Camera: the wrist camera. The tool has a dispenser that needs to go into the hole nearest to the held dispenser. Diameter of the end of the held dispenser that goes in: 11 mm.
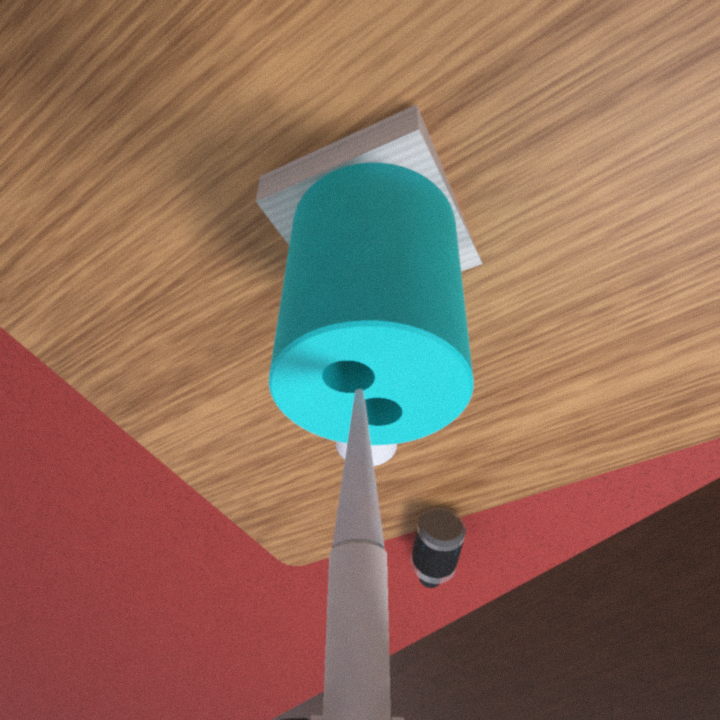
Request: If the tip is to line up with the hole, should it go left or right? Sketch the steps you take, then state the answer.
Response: Tip at (359, 391), hole at (348, 377)
Gap along the axis ≈ 6.9 mm
Pushed straight in, it lands at (360, 369)
Its miss has a component of 11.5 px right
Scale that way ≈ 3.88 px/mm
Offset = 11.5 / 3.88 = 3.0 mm
Answer: Left

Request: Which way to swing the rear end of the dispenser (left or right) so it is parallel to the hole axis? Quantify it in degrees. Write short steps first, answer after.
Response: Tip at (359, 391)
50 mm back along its center line: (357, 595)
If it were straight, that would be at (352, 595)
The difference has a component of 5.7 px right
At about 5.08 px/mm, that's 5.7 / 5.08 = 1.1 mm
Its rear end leans asin(1.1 / 50) = 1° that way, so its tip points left
Answer: 1 degree left

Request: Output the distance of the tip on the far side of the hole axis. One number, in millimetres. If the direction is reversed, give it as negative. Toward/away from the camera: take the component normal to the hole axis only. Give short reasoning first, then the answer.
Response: Tip at (359, 391), hole at (348, 377)
Gap along the axis ≈ 6.9 mm
Pushed straight in, it lands at (360, 369)
Its miss has a component of 7.8 px closer to the camera
Scale that way ≈ 2.4 px/mm
Offset = 7.8 / 2.4 = 3.2 mm
Answer: -3.2

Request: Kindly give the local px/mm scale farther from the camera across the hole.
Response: 2.4

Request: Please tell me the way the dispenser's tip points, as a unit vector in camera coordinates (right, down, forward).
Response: [0.01, -0.77, 0.64]

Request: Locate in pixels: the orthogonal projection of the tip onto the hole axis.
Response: (347, 398)
